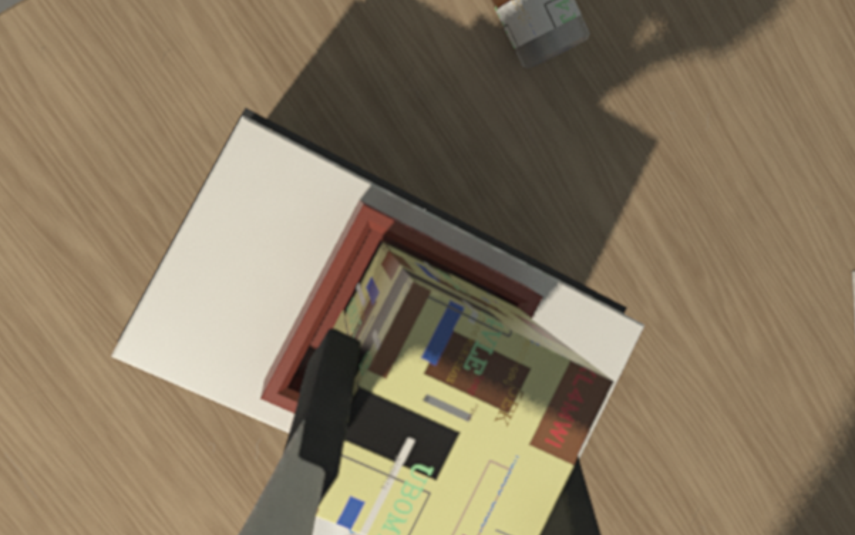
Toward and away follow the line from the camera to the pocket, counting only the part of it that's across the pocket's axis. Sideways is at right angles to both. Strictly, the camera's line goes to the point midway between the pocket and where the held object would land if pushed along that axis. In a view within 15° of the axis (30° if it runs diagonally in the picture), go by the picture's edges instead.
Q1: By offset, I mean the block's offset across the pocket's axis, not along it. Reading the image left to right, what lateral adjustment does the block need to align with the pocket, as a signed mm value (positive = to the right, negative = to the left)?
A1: -1 mm
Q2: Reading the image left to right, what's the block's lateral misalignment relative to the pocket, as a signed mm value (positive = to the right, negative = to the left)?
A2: +1 mm
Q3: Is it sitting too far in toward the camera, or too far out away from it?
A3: Too far out away from it
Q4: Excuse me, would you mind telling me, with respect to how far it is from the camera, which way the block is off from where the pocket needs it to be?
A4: Too far from the camera
